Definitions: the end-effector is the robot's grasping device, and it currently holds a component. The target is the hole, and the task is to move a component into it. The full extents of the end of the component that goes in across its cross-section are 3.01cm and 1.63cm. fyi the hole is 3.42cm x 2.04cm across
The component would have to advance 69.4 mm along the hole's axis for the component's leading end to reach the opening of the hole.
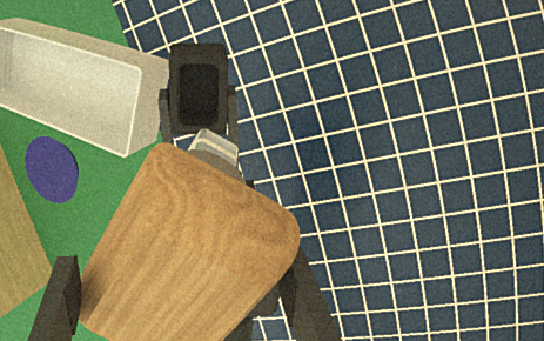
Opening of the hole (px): x=198, y=96
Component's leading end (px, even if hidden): x=203, y=161
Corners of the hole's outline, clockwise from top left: x=178, y=64, x=218, y=64, x=217, y=126, x=179, y=126
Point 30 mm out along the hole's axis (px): x=199, y=118
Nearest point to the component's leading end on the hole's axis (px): x=201, y=157
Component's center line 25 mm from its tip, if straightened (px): x=204, y=194
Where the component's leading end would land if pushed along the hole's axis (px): x=199, y=99
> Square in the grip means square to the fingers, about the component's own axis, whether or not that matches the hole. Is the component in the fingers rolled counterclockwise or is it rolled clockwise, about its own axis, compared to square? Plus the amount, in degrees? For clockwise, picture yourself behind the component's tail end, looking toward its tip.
Clockwise, 30°
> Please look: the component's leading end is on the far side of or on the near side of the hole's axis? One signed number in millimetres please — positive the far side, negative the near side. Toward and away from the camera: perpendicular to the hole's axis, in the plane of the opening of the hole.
1.6
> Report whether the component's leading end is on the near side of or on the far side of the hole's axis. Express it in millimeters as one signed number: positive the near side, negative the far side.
-1.6
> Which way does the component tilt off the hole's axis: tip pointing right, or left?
Right
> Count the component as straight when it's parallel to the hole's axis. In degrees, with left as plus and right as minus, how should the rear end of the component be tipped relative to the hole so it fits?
-7°
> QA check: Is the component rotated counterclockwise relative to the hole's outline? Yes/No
No
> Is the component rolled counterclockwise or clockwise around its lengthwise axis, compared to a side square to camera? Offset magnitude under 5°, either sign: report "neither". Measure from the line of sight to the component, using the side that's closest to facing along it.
Clockwise
